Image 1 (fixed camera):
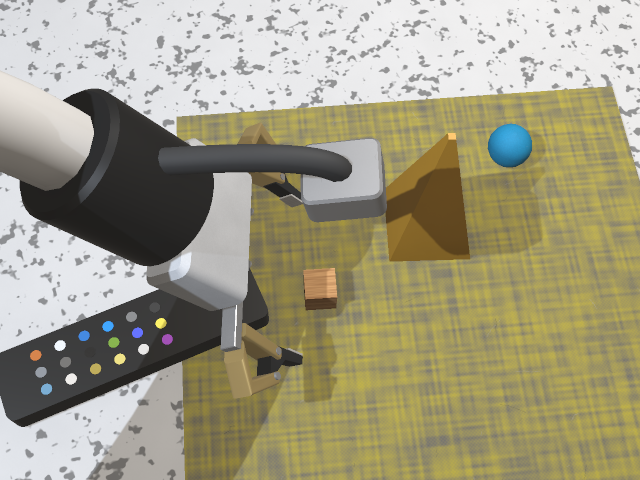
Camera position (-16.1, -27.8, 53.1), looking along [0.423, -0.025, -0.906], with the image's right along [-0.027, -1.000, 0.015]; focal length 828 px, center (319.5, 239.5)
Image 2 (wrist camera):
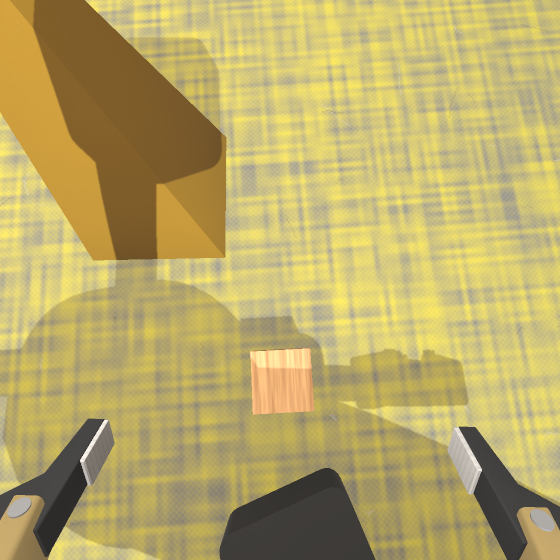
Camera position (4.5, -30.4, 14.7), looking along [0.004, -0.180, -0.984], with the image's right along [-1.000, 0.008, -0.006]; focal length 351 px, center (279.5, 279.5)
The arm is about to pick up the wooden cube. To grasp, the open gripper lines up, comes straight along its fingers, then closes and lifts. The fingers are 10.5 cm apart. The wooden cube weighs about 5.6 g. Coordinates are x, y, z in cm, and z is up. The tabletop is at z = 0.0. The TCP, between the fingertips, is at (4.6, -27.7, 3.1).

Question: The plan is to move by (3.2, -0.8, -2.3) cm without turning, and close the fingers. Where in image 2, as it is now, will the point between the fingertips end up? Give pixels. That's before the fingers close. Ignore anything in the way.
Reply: (196, 397)

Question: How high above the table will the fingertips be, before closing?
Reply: 0.8 cm

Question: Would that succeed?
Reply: No.
